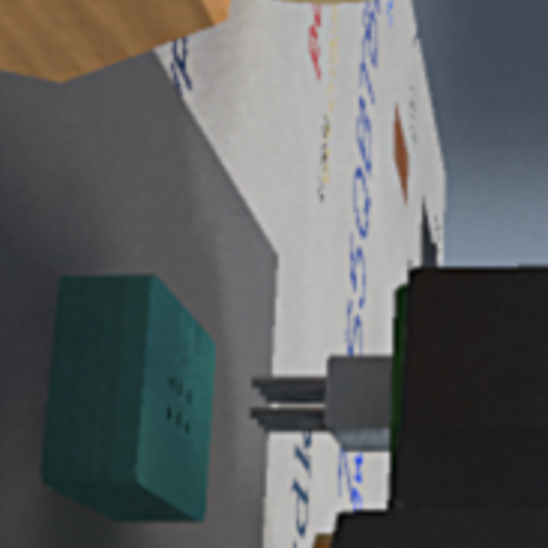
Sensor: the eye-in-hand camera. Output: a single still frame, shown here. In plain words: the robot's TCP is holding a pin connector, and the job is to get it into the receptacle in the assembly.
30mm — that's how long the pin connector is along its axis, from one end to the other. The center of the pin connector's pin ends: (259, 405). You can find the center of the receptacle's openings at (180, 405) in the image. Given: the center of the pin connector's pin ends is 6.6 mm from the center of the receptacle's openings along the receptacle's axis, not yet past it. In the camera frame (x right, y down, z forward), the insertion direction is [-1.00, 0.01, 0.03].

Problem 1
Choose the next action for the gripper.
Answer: It's lined up and straight, so push it straight in.
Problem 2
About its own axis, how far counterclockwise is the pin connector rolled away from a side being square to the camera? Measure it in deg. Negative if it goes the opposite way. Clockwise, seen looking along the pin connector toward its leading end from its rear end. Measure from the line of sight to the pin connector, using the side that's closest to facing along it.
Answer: -15
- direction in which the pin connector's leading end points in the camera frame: [-1.00, 0.01, 0.03]
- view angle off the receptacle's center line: 74°
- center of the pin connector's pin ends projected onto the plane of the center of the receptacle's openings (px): (180, 406)
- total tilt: 0°
